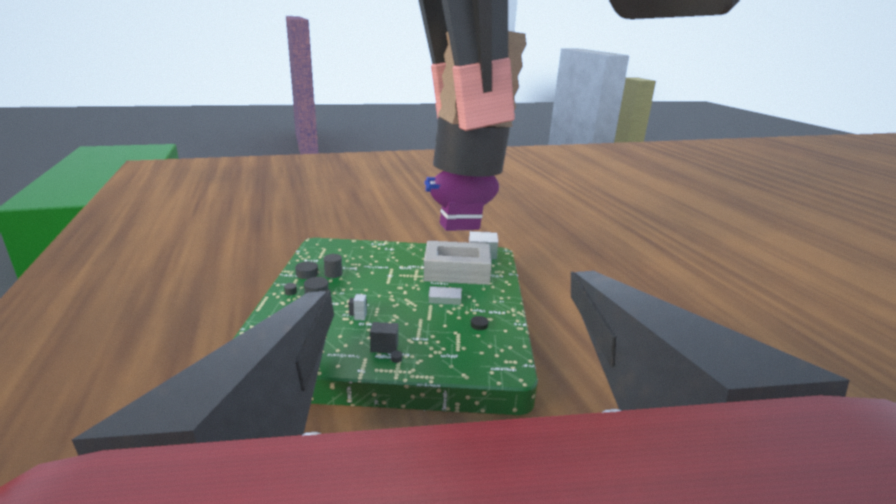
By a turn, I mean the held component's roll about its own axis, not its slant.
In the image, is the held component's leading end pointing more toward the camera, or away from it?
Away
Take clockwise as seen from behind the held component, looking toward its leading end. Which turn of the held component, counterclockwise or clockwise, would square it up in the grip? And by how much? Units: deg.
0.7° clockwise
